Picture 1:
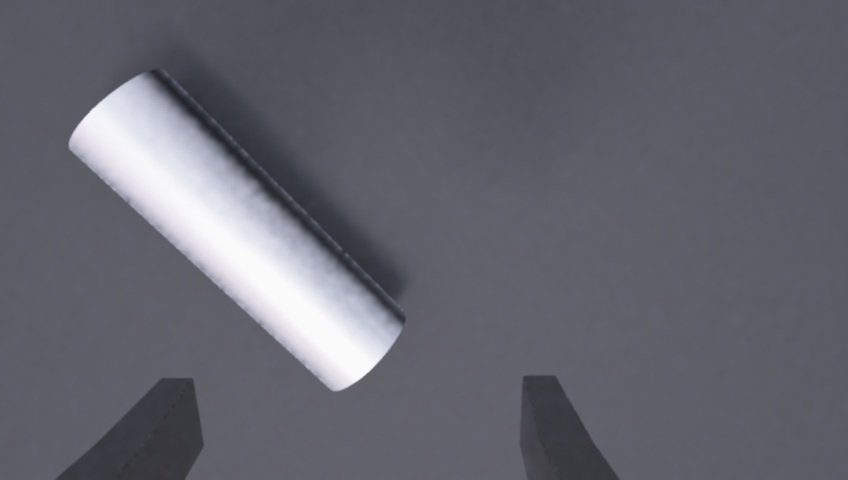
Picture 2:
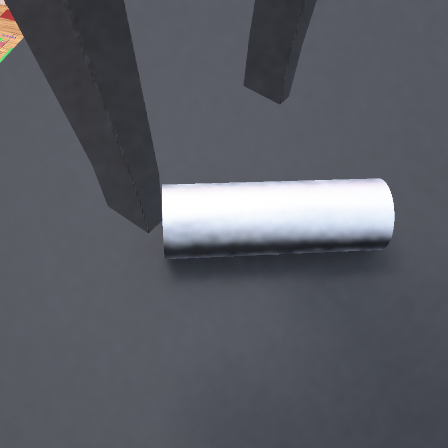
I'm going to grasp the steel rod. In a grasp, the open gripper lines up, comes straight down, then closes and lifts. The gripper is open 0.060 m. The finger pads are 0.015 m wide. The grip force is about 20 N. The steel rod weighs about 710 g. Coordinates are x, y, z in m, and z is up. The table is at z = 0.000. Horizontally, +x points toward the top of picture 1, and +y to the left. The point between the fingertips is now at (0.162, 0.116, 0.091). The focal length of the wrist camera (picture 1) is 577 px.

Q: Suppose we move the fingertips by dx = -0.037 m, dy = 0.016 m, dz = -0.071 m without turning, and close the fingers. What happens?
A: It slips out as the fingers close.

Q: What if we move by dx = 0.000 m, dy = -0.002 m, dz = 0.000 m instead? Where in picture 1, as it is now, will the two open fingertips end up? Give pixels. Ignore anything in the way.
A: (208, 413) and (531, 411)

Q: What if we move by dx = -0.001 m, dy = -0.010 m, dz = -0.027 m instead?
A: (286, 346) and (546, 344)

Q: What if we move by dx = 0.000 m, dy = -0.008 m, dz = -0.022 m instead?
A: (272, 353) and (542, 351)

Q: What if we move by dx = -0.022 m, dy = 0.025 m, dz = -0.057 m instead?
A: (197, 361) and (402, 360)

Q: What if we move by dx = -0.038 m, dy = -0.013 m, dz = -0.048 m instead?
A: (325, 425) and (536, 423)

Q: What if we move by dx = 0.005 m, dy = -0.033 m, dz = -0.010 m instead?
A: (377, 362) and (681, 359)

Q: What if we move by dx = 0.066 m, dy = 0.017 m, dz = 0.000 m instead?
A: (33, 38) and (431, 32)
